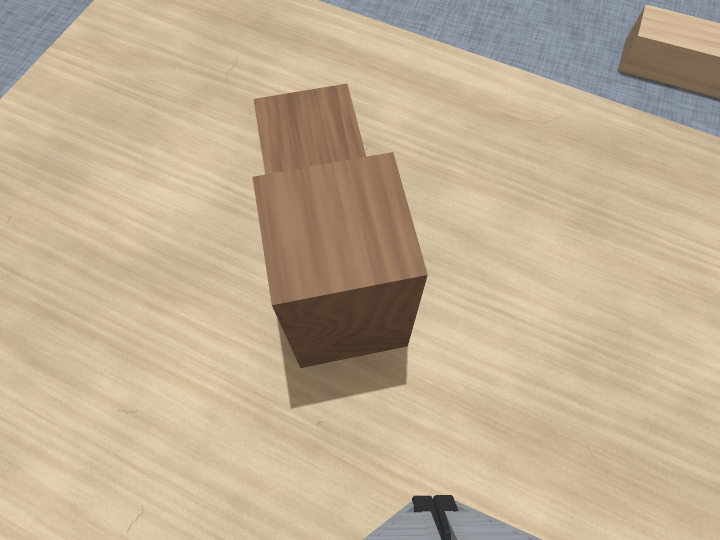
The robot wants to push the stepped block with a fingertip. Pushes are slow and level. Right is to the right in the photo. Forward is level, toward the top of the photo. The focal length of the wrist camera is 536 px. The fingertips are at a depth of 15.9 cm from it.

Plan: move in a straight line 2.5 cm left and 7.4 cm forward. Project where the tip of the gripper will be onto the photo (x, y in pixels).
(350, 278)

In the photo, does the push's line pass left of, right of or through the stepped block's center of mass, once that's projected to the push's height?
Through it

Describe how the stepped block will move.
It slides along with almost no turn.
